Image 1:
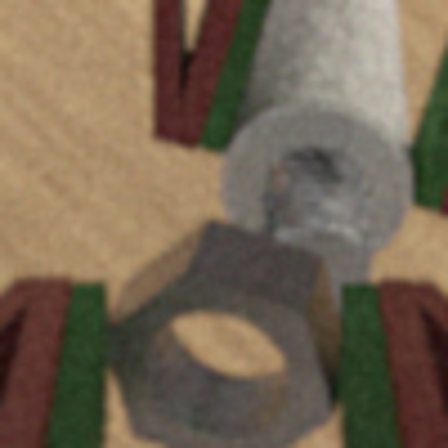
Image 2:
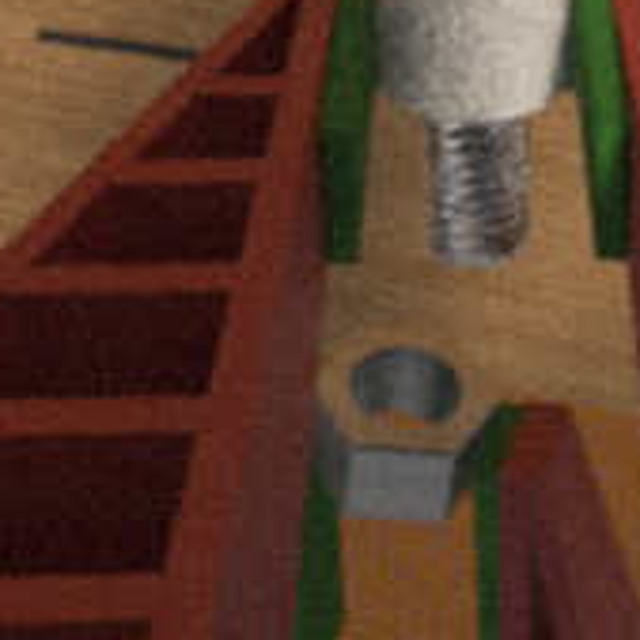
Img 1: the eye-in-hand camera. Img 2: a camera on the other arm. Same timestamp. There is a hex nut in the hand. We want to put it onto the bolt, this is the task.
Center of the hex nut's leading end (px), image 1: (239, 316)
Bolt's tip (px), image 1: (316, 276)
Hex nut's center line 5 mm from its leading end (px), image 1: (222, 360)
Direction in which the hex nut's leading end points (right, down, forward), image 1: [0.20, -0.42, 0.88]
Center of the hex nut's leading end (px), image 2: (406, 386)
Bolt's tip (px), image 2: (477, 239)
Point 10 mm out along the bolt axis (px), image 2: (478, 353)
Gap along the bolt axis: 11.5 mm
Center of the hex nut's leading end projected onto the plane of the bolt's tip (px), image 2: (402, 254)
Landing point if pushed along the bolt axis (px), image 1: (245, 232)

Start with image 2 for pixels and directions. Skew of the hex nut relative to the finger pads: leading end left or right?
Right

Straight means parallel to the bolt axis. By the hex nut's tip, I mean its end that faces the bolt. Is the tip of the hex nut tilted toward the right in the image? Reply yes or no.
yes

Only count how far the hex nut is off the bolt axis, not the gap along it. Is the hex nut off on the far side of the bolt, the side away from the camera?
No

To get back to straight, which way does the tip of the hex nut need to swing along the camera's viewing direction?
Away from the camera
